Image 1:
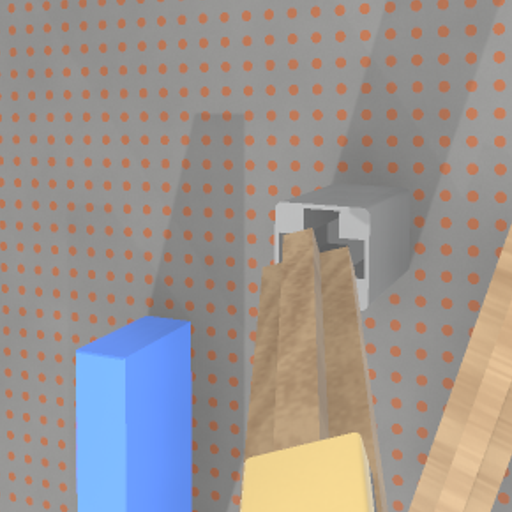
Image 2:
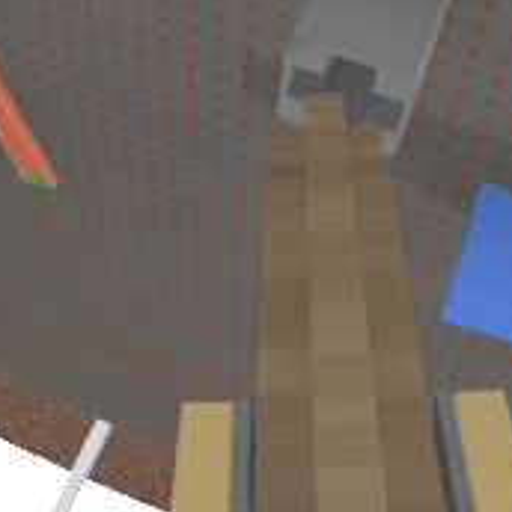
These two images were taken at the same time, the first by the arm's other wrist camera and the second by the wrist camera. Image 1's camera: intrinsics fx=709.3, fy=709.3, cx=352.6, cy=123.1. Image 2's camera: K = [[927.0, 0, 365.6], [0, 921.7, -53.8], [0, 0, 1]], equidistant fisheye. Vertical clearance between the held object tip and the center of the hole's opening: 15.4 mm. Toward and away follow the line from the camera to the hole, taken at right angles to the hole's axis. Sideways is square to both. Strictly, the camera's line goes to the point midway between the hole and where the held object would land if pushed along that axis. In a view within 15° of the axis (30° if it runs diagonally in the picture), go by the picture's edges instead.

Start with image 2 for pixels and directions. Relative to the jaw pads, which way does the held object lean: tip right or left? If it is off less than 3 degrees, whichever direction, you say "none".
none
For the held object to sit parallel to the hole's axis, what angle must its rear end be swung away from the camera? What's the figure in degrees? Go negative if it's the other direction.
25
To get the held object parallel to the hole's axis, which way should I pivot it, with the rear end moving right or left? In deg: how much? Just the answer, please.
13 degrees left
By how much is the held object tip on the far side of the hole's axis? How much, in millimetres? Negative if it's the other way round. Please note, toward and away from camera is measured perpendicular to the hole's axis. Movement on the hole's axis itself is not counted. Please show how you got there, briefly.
Image 2: tip at (324,142), hole at (343,99)
Image 1: tip at (308,269), hole at (320,255)
Let g be the gap along the axis, d the offset away from image 2's camera, and s the offset to the right in image 2
s ≈ -0.2 mm
In image 2 it looks 10.2 mm out along the axis: 0.78 g + 0.63 d = 10.2
In image 1 it looks 1.6 mm across the axis (down is positive): -0.63 d + 0.78 s = 1.6
Solving: g = 15.3 mm, d = -2.8 mm
So: -2.8
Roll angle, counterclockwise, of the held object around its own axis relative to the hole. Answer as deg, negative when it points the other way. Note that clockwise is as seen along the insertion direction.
12
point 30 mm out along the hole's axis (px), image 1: (276,280)
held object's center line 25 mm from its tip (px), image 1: (310,323)
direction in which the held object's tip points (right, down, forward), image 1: [-0.07, -0.33, 0.94]
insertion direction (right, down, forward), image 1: [0.33, -0.04, 0.94]
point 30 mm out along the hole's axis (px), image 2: (299,201)
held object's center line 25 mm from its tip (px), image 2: (328,209)
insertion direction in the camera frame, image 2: [0.29, -0.60, 0.75]
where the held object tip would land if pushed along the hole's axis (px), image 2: (346,92)
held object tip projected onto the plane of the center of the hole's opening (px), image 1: (329,256)
